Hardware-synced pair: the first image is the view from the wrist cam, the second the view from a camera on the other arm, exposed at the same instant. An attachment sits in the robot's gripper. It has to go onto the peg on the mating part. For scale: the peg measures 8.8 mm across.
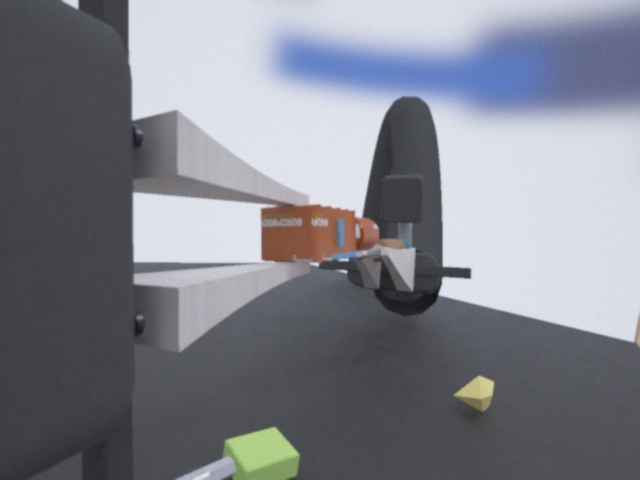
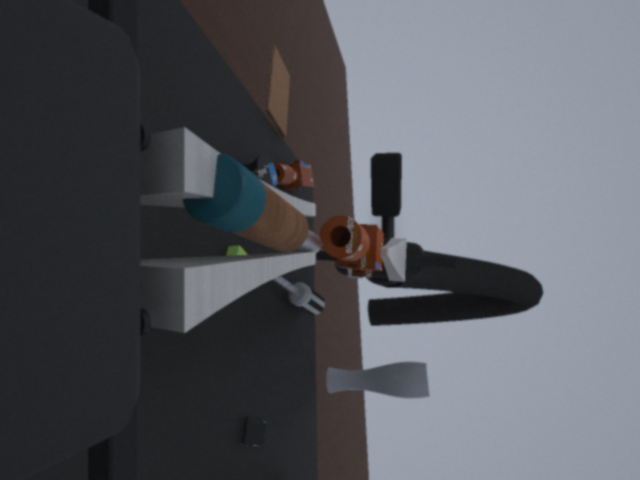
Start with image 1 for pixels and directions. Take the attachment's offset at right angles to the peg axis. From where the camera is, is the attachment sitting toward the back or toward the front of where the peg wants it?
front

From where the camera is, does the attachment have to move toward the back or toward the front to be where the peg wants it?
back

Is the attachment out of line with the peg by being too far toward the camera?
Yes

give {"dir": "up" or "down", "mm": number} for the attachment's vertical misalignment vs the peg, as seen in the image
{"dir": "up", "mm": 10.7}

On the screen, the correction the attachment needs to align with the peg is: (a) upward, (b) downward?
(b) downward

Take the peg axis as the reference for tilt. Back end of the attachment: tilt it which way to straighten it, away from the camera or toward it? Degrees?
Away from the camera, 4°
